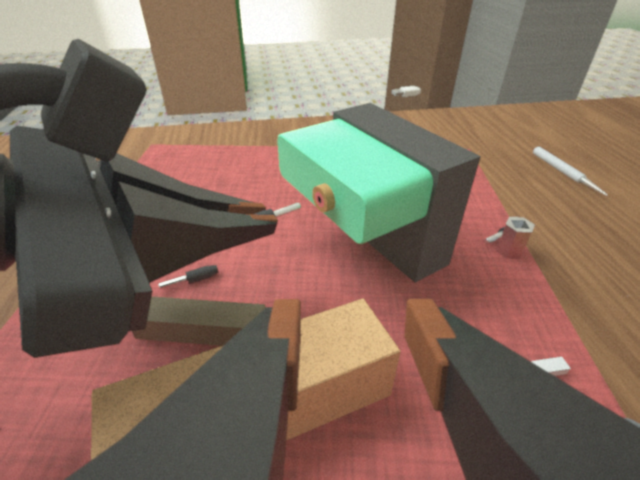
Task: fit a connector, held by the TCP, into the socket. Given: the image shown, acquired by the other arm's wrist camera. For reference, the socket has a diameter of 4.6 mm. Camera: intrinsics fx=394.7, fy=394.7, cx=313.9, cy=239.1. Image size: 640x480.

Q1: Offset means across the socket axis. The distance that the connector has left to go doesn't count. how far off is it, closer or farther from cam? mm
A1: farther, 8.8 mm
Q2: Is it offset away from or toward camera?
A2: Away
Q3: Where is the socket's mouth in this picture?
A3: (319, 199)
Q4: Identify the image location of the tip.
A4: (299, 205)
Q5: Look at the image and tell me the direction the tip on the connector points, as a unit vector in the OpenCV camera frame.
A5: [0.84, -0.35, 0.42]
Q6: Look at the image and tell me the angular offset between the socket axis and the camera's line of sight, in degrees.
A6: 63
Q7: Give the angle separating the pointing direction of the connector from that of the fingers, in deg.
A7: 23
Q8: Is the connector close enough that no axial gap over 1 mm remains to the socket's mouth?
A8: no
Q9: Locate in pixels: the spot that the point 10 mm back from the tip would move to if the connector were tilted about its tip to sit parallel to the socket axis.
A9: (284, 210)
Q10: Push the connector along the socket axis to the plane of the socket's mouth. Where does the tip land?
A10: (312, 201)
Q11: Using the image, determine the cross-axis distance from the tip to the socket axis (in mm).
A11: 8.8
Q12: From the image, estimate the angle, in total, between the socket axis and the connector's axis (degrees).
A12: 1
